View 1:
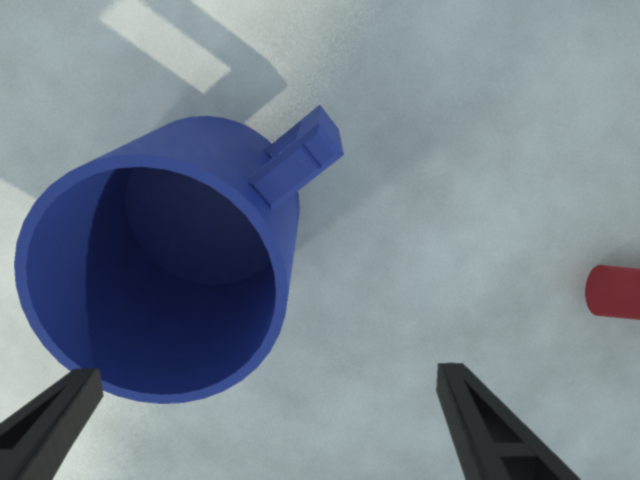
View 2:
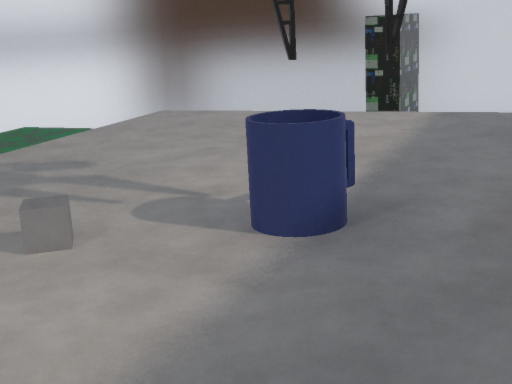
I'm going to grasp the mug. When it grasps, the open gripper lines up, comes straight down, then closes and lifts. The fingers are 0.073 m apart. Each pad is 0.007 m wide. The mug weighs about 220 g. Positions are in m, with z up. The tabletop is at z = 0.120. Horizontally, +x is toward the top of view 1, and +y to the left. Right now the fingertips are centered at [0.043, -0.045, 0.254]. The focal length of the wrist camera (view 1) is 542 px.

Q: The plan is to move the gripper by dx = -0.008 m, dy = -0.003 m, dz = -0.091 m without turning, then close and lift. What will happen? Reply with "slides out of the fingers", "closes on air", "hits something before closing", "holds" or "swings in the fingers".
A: holds

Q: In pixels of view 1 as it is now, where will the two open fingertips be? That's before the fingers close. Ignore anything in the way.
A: [204, 261] and [395, 258]

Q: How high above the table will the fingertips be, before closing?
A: 0.043 m

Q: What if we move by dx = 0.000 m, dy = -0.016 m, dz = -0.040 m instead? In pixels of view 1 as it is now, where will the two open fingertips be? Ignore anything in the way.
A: [209, 302] and [463, 298]

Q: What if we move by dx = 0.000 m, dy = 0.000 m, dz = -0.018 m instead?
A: [129, 340] and [422, 336]
